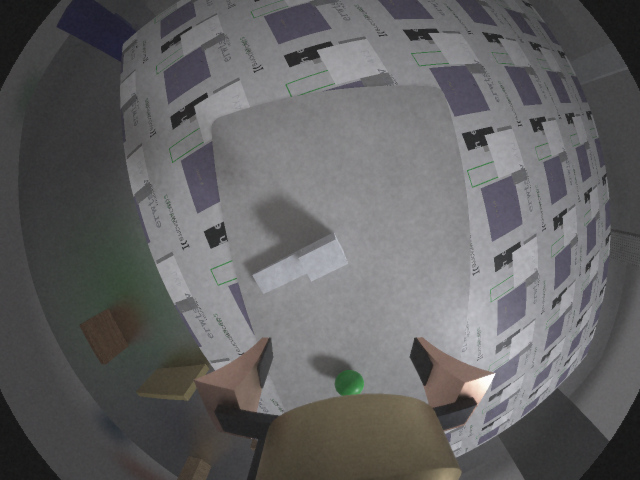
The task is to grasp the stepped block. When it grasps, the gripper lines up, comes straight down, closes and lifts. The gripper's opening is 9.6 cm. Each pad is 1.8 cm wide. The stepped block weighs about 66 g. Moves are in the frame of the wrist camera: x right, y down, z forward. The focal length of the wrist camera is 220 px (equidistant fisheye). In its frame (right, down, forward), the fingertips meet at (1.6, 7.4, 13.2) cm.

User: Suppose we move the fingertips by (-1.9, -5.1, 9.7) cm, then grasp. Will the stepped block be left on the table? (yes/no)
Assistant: no
